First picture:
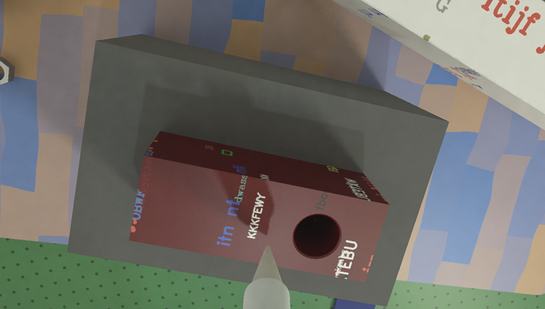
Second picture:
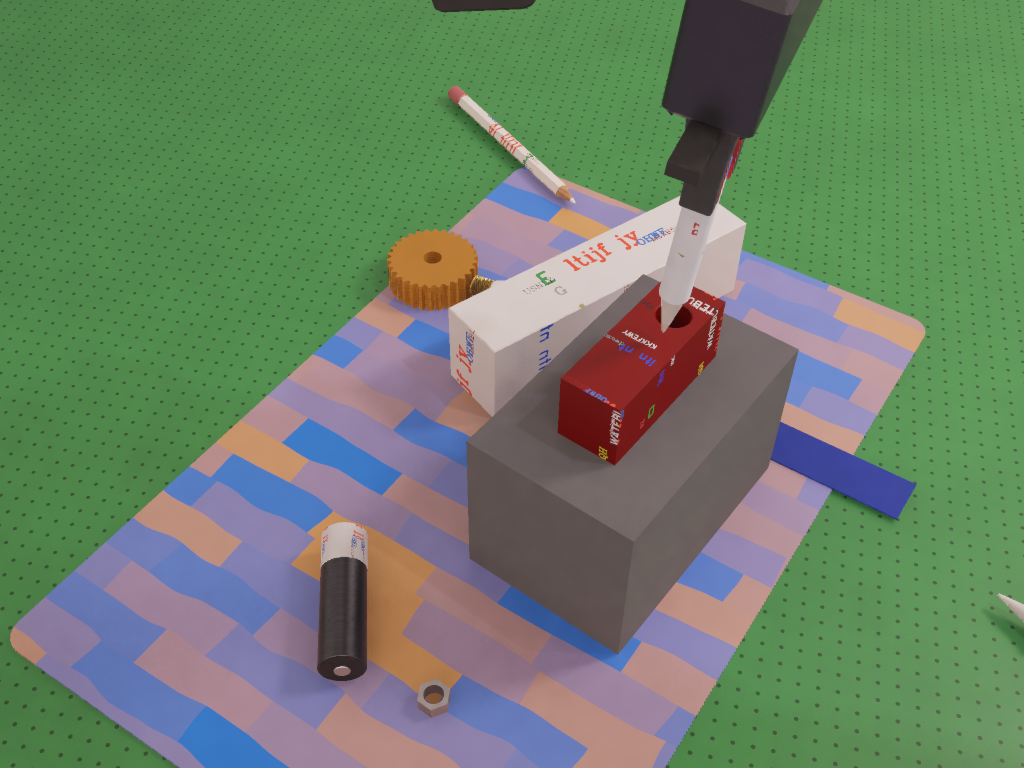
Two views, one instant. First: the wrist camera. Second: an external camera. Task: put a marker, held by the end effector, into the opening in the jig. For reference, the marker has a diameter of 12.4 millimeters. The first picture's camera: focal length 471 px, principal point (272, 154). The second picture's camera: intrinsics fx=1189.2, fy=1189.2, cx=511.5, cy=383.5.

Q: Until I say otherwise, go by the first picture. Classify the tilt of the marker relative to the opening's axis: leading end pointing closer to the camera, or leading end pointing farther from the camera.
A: Closer

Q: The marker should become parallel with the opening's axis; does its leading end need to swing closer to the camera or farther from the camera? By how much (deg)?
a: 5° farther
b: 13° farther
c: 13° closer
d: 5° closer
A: a

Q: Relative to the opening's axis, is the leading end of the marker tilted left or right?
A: Right

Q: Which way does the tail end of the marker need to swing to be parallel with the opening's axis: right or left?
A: Right
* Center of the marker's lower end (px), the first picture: (267, 247)
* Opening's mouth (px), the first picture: (317, 236)
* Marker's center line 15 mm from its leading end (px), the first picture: (267, 276)
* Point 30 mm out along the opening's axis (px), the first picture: (335, 285)
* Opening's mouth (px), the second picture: (673, 314)
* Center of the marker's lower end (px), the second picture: (663, 331)
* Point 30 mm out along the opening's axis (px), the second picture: (681, 260)
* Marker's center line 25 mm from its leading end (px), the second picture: (675, 291)
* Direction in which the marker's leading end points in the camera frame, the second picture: [-0.08, 0.60, 0.80]
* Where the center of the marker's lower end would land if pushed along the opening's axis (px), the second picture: (662, 340)
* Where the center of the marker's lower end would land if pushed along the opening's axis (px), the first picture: (266, 240)

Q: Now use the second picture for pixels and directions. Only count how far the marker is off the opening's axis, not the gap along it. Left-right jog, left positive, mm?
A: -3 mm
